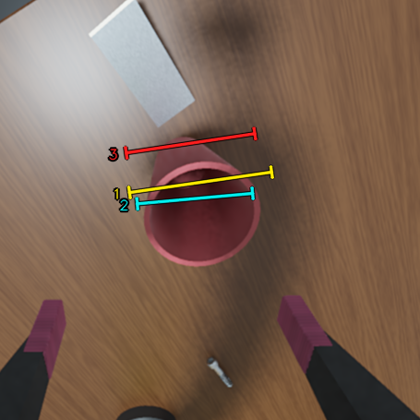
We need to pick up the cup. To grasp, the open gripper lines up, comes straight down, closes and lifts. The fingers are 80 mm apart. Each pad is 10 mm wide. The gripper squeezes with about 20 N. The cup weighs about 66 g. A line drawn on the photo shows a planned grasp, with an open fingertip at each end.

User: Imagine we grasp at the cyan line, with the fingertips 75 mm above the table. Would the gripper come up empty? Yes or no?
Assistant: No
